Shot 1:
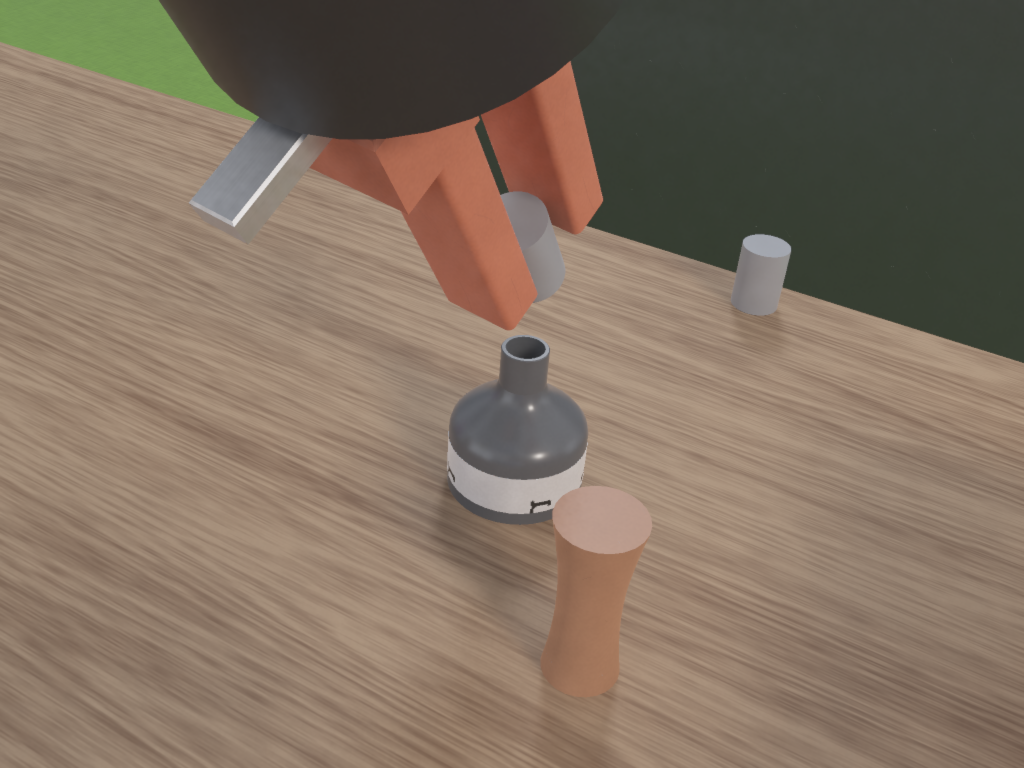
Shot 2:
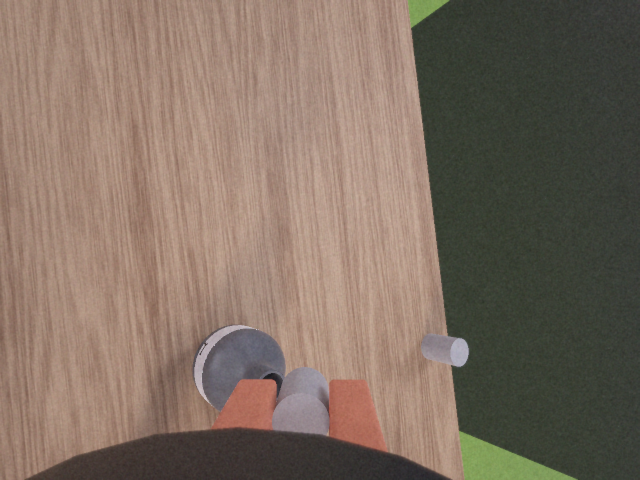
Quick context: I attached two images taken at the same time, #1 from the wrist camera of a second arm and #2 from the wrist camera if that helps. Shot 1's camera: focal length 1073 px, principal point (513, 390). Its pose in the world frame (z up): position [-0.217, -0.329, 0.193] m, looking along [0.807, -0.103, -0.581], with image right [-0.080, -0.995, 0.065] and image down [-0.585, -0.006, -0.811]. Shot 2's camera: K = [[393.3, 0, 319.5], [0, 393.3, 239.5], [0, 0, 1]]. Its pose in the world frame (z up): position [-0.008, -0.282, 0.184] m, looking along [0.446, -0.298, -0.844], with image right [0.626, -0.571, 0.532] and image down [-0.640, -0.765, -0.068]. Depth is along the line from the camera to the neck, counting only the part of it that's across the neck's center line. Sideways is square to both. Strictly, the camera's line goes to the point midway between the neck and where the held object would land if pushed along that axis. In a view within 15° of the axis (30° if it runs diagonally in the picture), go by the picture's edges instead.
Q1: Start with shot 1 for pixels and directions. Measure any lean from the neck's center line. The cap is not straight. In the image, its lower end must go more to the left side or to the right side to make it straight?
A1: left

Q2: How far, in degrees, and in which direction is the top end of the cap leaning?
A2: 14° to the left

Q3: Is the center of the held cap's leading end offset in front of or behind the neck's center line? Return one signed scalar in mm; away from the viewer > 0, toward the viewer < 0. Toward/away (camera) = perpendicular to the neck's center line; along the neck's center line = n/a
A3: 4.8

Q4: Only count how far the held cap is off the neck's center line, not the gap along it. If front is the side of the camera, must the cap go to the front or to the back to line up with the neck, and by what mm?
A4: To the front, 4.8 mm.

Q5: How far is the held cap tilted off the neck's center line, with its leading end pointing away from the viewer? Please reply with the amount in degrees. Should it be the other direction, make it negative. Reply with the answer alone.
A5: 30
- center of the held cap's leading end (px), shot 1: (532, 274)
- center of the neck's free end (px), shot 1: (525, 347)
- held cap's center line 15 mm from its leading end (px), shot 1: (520, 242)
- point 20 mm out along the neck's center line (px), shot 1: (531, 280)
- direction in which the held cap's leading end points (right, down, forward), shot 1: [0.21, 0.42, 0.89]
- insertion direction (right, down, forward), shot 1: [-0.07, 0.81, 0.58]
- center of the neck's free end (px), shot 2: (271, 386)
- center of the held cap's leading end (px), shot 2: (304, 390)
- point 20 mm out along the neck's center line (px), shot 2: (296, 401)
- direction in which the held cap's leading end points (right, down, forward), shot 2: [0.01, 0.00, 1.00]
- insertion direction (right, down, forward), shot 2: [-0.53, 0.07, 0.84]
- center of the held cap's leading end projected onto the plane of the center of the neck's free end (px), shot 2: (280, 378)
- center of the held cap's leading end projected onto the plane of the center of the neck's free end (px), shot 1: (526, 337)
